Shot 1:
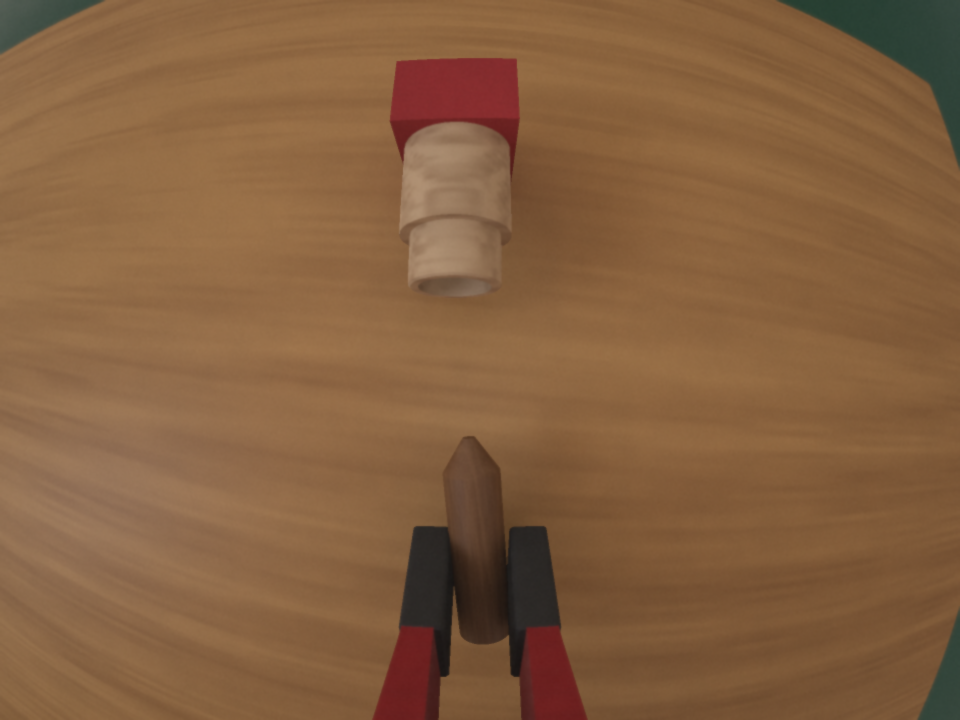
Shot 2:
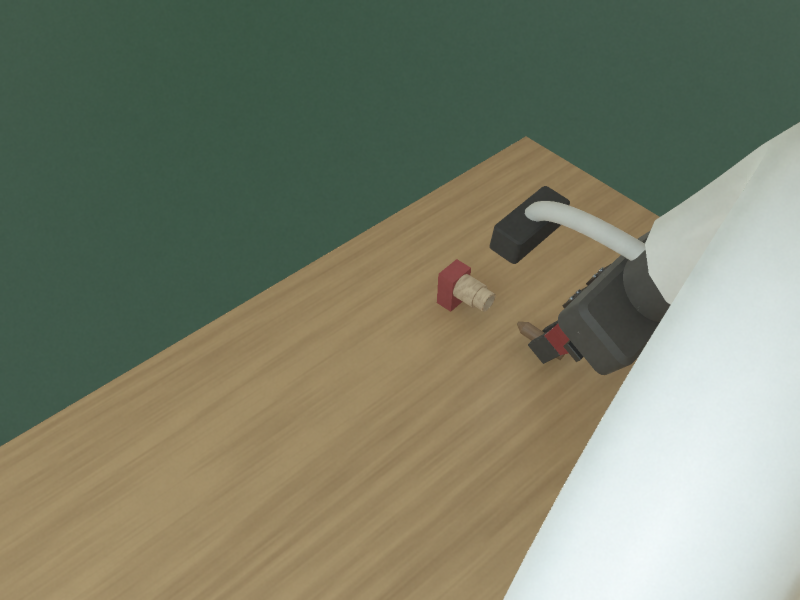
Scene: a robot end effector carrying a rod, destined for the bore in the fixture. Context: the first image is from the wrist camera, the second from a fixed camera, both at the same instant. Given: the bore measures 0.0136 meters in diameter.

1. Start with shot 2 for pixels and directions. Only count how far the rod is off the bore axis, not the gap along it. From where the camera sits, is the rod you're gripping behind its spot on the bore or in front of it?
Behind
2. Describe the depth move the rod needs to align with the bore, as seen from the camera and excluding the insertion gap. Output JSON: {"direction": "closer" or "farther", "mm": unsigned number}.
{"direction": "closer", "mm": 6}
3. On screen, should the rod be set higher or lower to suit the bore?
higher
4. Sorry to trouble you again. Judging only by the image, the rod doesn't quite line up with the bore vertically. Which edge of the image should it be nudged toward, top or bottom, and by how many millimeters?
Top, 2 mm
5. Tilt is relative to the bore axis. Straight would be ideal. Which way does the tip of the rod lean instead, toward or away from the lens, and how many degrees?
Toward the lens, 9.7°
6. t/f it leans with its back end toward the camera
false
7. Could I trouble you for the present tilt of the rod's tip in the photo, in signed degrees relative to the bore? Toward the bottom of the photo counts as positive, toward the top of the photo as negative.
-2.3°
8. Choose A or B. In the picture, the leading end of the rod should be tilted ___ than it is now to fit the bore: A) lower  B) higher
A
